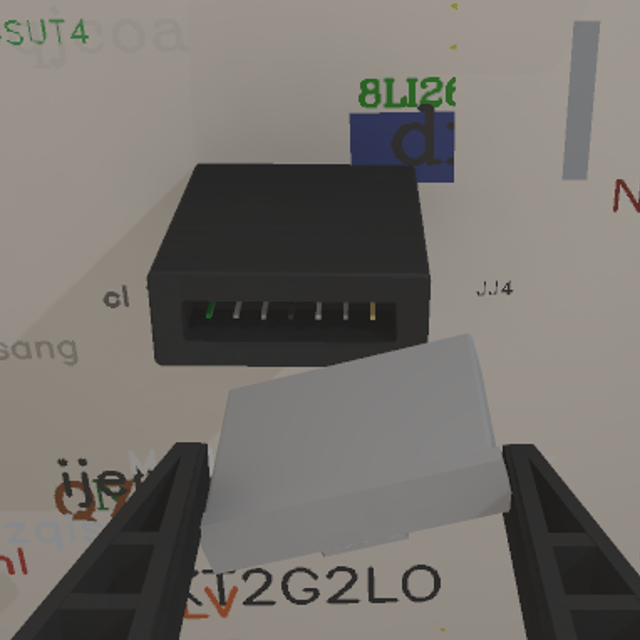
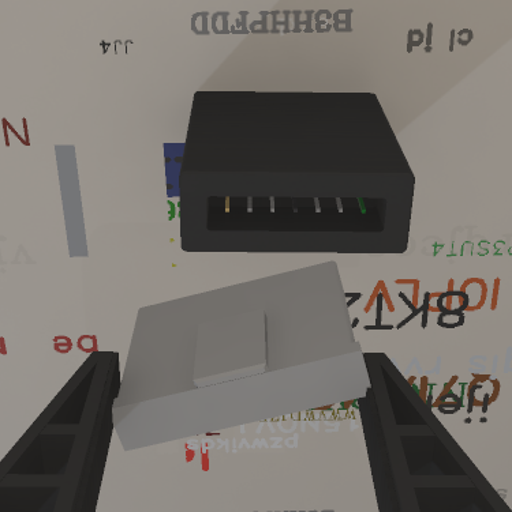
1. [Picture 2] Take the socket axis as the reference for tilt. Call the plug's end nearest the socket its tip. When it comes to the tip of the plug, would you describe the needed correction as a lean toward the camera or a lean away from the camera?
Toward
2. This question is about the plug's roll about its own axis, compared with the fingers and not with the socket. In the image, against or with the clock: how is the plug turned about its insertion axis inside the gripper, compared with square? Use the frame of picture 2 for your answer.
against the clock
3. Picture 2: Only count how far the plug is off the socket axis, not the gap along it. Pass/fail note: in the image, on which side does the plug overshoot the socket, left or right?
Left
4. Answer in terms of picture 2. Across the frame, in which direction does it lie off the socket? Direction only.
left
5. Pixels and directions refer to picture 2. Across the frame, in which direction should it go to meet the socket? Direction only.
right
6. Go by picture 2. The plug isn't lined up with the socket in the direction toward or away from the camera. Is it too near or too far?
Too far
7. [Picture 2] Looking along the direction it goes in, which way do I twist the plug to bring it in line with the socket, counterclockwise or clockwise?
Twist it 16° clockwise.
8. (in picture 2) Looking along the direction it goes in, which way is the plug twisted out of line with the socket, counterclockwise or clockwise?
It's twisted 16° counterclockwise out of line.
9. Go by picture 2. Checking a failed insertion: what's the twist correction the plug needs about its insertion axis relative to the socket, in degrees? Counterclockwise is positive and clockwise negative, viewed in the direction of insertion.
-16°
